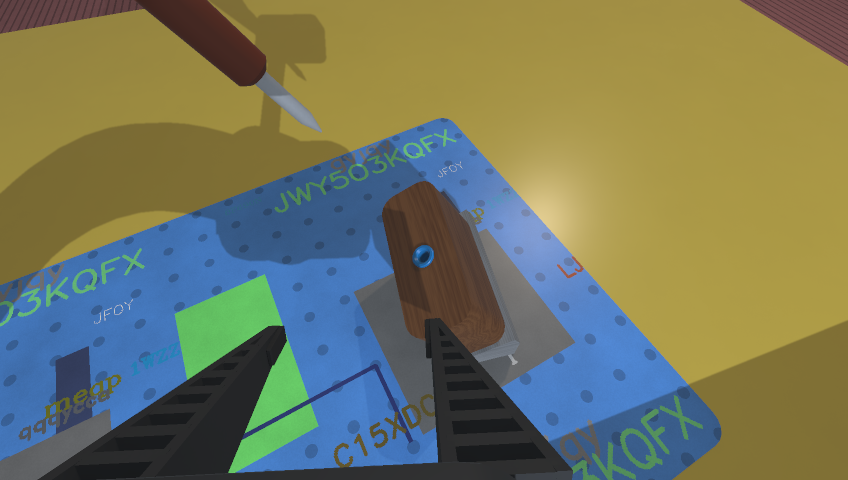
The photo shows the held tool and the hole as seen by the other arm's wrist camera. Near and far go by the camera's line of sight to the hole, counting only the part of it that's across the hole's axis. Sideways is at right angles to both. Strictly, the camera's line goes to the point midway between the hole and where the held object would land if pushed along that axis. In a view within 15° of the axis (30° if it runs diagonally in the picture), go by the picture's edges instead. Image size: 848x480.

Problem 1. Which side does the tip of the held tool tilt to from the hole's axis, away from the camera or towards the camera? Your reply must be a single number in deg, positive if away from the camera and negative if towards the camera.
0
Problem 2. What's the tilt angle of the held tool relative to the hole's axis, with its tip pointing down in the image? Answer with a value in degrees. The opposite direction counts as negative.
0
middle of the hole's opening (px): (422, 255)
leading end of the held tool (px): (321, 131)
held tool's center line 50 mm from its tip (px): (188, 15)
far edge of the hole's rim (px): (418, 252)
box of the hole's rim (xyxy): [416, 249, 427, 261]
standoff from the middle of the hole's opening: 0.0850 m
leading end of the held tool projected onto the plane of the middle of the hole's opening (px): (430, 228)
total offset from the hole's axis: 0.0156 m
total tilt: 0°
